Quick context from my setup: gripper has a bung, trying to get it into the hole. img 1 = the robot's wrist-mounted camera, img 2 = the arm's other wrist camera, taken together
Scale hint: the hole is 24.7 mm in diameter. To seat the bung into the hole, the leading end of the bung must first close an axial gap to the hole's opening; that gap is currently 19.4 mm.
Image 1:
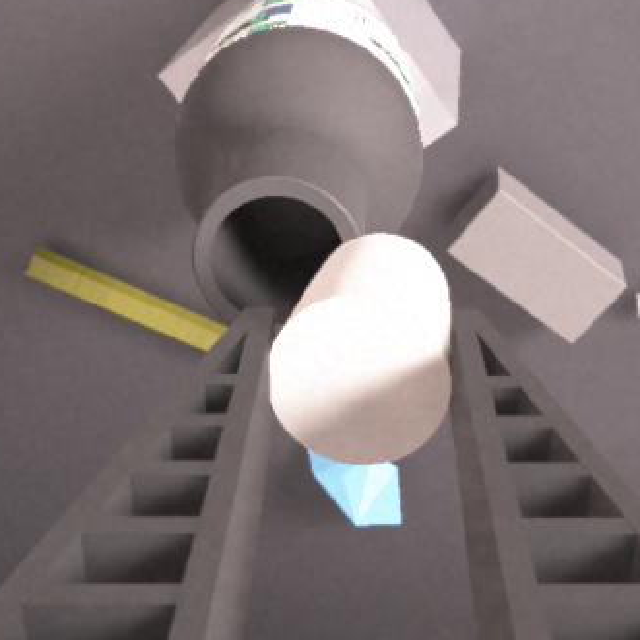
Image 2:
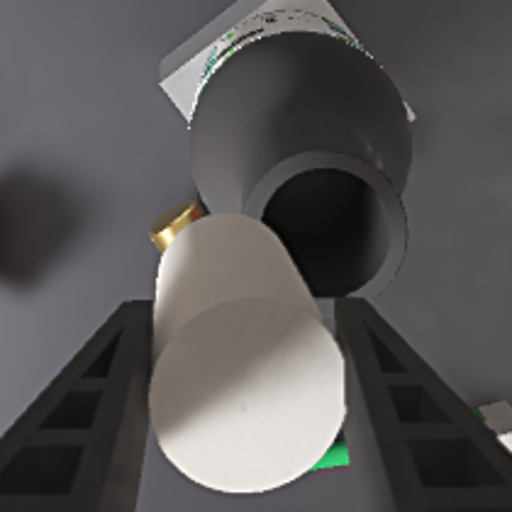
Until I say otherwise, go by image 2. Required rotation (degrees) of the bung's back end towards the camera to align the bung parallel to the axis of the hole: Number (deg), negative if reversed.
3

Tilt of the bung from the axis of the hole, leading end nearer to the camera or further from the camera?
Nearer

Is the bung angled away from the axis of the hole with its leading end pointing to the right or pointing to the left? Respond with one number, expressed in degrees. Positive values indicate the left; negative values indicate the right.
6

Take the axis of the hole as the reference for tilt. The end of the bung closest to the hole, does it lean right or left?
It leans left.

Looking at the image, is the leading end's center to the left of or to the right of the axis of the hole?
Left

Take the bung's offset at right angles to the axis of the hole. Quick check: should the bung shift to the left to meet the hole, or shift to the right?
It should shift to the right.
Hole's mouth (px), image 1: x=278, y=261
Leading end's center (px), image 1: x=381, y=298
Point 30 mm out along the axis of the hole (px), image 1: x=265, y=326
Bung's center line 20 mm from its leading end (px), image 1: x=369, y=342
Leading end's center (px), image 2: x=224, y=278
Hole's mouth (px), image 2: x=325, y=233
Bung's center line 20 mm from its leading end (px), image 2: x=236, y=336
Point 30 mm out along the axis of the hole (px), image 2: x=342, y=297
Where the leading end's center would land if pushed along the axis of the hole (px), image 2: x=226, y=239
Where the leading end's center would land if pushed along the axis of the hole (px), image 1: x=380, y=258

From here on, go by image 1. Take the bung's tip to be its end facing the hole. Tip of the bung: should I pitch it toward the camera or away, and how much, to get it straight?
Toward, 2°

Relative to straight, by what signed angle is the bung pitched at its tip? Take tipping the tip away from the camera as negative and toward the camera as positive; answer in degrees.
-2°
